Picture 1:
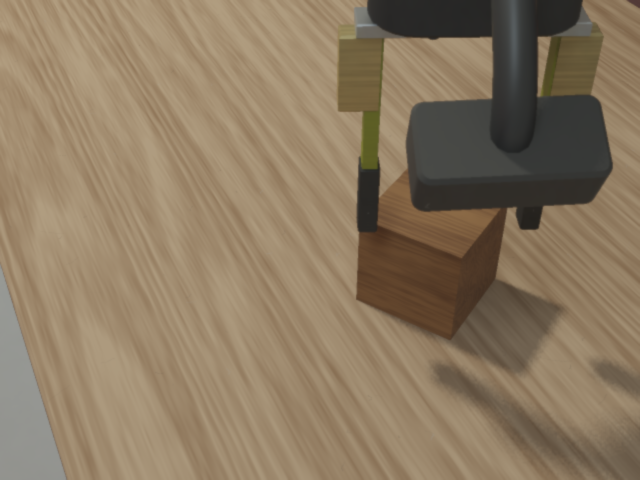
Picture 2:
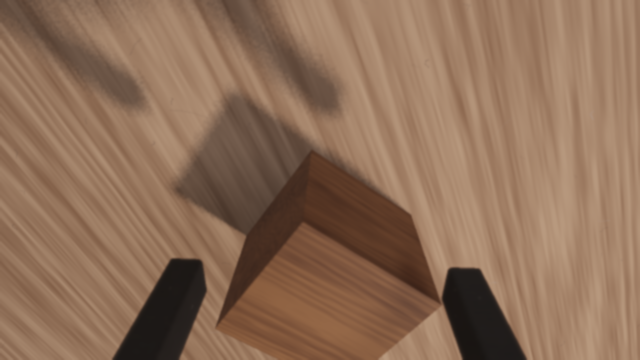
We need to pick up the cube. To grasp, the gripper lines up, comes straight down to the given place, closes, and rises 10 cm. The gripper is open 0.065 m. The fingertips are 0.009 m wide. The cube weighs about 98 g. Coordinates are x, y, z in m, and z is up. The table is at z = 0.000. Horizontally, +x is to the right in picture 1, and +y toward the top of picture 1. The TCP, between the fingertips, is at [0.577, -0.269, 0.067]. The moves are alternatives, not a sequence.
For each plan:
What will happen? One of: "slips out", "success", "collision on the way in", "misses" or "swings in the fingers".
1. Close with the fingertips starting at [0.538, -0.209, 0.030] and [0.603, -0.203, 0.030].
slips out
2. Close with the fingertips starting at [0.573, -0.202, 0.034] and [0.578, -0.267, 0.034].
collision on the way in
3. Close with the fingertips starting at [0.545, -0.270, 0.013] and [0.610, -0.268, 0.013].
slips out
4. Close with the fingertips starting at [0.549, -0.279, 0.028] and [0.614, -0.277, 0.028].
slips out
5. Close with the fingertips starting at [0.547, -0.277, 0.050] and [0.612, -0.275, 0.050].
slips out
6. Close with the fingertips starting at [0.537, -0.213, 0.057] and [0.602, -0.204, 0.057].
misses
